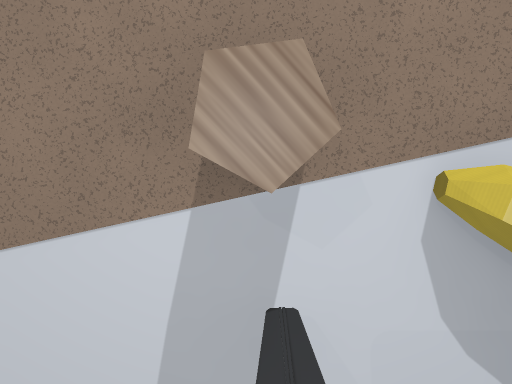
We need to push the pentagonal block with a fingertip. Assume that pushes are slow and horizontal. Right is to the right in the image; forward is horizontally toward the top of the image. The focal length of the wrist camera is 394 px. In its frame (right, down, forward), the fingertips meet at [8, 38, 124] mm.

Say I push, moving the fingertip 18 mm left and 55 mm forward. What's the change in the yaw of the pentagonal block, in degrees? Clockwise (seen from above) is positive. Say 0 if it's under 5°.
20

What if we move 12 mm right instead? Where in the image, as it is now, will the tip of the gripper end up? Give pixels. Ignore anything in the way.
[320, 312]
